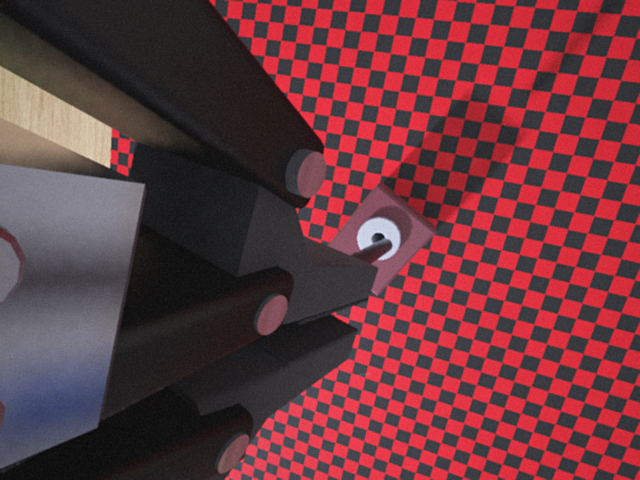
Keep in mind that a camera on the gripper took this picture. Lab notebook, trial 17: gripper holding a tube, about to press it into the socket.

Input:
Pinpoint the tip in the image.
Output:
(385, 245)
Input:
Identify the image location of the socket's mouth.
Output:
(378, 239)
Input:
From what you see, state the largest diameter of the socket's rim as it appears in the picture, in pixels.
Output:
14
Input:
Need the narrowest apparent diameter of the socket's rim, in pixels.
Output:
13
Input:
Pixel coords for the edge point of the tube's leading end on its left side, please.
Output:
(378, 244)
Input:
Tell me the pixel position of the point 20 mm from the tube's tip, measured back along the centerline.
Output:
(375, 251)
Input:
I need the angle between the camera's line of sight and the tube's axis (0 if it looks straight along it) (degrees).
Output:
13
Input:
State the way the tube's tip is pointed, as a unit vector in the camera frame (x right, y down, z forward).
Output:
[0.37, -0.10, 0.92]
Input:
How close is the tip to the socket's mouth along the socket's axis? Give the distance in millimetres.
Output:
Hard to tell from nearly end-on: about 3 to 20 mm. A side view would settle it.
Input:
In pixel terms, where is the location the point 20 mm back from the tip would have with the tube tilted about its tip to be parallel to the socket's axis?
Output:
(381, 255)
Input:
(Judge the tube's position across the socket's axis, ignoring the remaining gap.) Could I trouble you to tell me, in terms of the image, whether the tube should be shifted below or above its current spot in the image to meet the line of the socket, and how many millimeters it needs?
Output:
Above, 0.8 mm
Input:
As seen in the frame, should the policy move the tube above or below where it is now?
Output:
Above
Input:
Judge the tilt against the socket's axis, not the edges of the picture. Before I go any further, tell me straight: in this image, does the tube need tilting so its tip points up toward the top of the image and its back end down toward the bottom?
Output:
Yes
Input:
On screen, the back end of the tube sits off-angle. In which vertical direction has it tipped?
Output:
Up
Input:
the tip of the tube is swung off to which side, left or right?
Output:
right
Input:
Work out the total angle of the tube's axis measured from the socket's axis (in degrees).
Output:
8
